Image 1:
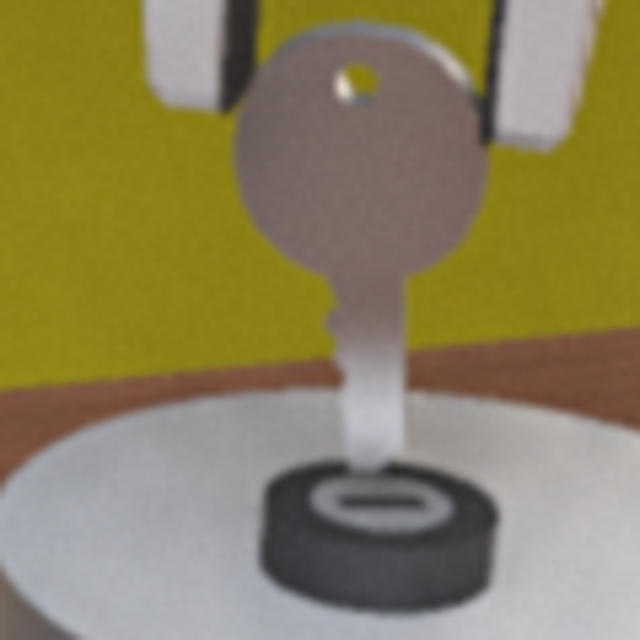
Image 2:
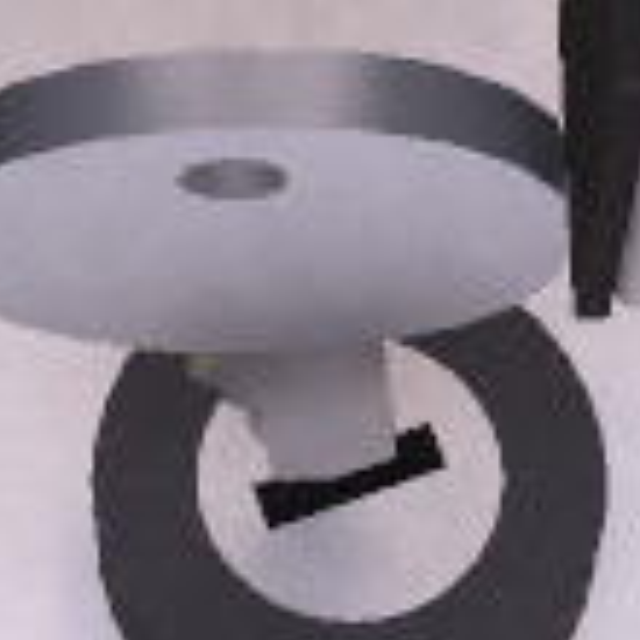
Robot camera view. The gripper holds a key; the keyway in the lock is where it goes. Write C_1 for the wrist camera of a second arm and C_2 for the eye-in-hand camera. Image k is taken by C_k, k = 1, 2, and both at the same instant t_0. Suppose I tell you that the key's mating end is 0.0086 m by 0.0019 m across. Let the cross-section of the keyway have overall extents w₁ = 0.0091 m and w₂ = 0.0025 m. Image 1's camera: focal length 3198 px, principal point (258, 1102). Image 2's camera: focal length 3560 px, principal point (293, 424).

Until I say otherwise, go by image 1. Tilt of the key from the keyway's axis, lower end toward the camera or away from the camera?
Away
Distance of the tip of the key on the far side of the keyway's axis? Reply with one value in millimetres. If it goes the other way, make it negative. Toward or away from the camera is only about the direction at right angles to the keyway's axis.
-0.4
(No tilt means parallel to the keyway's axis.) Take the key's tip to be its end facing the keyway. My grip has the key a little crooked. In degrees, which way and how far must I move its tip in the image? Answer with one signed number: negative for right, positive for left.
5°
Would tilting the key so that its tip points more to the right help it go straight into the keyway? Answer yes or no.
no
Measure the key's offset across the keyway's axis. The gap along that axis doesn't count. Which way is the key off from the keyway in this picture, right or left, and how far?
Left, 2.2 mm
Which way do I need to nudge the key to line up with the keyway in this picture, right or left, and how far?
Right, 2.2 mm
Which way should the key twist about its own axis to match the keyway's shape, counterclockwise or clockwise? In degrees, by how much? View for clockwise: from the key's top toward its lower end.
Counterclockwise, 20°
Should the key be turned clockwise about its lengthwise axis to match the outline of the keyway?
No
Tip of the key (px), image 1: (363, 467)
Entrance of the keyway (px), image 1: (381, 502)
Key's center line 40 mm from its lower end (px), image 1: (361, 82)
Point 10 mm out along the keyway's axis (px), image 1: (390, 410)
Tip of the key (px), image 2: (306, 459)
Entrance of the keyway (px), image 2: (349, 476)
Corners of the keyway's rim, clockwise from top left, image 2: (251, 485), (428, 422), (448, 467), (269, 531)
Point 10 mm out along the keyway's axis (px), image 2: (354, 392)
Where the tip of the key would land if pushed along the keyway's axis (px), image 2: (305, 490)
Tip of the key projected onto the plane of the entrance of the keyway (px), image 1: (360, 502)
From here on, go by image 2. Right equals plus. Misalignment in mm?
-2.1 mm
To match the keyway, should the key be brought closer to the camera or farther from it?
Farther
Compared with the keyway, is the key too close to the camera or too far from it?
Too close
